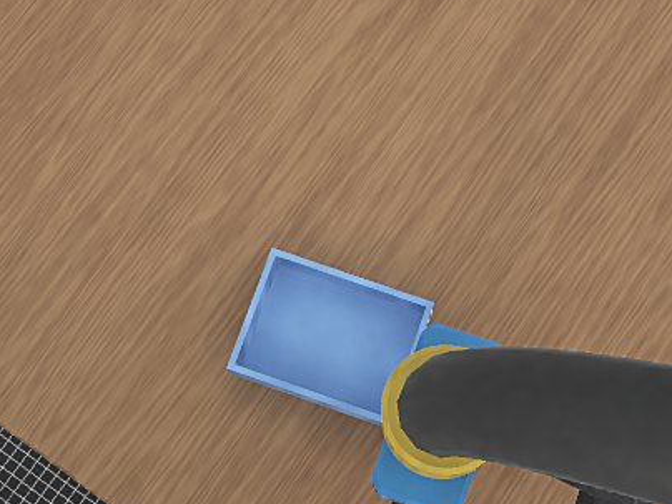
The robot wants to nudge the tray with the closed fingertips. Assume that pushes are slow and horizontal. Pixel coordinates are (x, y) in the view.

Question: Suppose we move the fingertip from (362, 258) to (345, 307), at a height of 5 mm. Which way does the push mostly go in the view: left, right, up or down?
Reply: down

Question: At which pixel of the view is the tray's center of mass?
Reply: (332, 340)

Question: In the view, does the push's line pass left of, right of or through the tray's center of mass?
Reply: Through it

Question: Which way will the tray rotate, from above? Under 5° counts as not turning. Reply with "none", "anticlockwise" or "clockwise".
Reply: none
